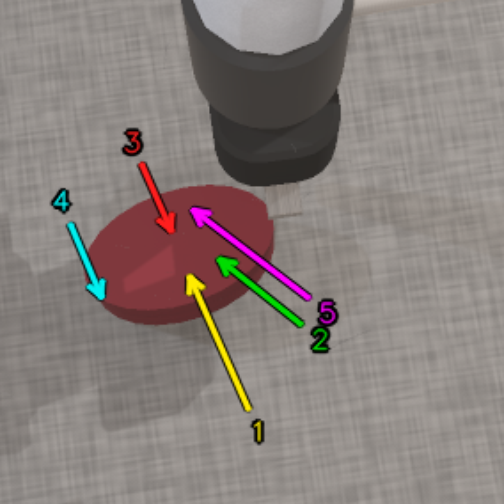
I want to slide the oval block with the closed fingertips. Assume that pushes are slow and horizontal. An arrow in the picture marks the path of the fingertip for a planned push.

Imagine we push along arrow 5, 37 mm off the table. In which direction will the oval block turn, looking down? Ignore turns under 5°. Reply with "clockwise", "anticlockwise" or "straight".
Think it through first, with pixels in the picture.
The push goes from (308, 297) to (193, 210).
In the picture, it goes mostly left.
The center of mass is at (182, 256). Projected to the push's height, it's at (180, 249).
The push's line passes above the center of mass.
Pushing left, above the center of mass, turns it counterclockwise.
Answer: anticlockwise
